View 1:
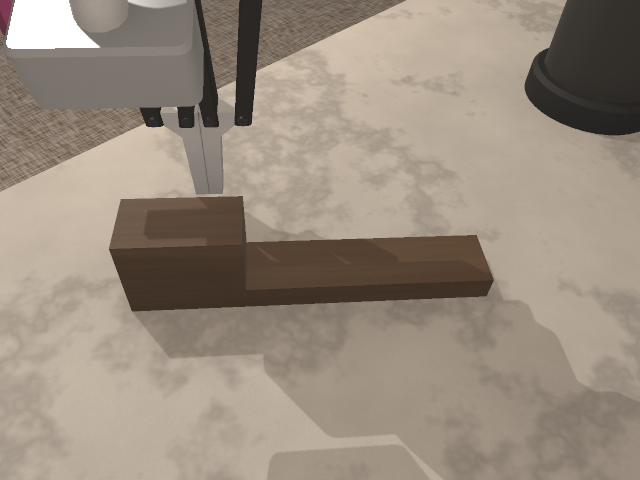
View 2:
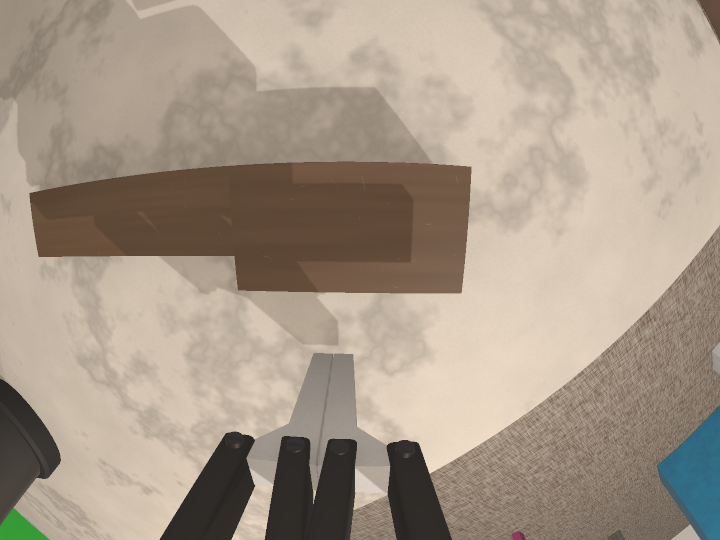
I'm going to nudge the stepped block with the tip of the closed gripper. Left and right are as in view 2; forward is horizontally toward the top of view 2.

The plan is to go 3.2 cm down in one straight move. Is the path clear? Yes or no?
No
